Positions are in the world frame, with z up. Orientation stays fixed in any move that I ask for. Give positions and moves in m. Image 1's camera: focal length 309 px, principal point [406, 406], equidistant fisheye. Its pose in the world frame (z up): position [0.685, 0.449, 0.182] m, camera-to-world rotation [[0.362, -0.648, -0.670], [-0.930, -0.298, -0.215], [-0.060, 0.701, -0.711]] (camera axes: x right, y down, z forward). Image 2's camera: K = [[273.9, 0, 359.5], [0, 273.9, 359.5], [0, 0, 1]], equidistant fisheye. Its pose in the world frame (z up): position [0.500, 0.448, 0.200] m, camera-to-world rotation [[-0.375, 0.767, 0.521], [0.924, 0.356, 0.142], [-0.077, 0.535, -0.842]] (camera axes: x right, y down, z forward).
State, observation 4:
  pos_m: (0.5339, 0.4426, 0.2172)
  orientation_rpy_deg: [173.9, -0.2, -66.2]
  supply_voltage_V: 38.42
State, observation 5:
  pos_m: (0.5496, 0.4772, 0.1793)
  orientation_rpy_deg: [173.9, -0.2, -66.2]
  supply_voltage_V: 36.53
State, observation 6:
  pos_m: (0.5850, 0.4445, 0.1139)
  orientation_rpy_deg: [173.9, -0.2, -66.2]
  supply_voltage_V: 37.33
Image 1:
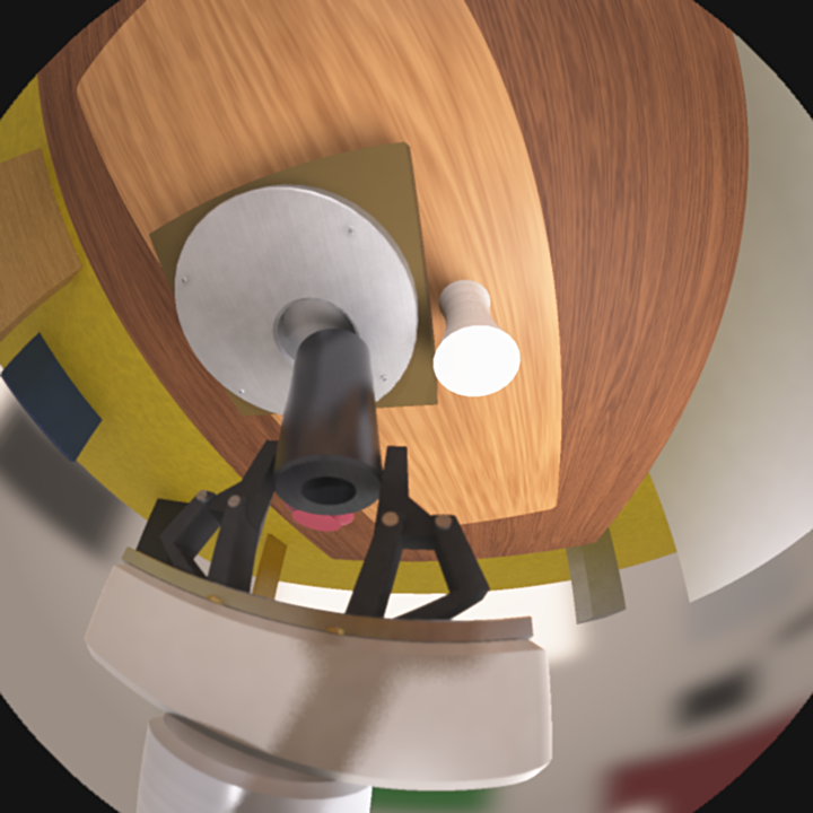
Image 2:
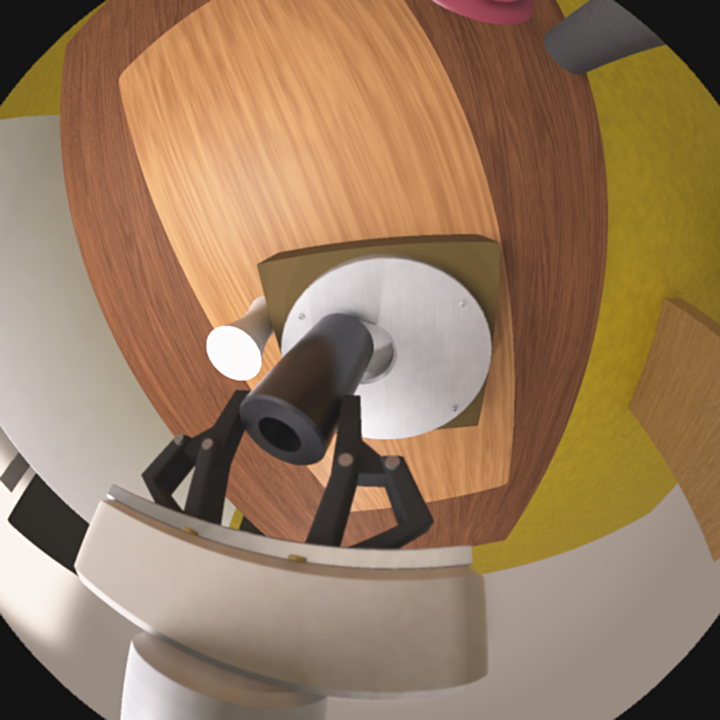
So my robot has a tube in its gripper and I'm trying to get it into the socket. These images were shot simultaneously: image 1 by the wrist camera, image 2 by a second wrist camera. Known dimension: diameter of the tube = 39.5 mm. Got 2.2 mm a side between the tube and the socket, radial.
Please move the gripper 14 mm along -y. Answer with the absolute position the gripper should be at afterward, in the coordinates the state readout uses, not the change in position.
(0.5850, 0.4305, 0.1139)
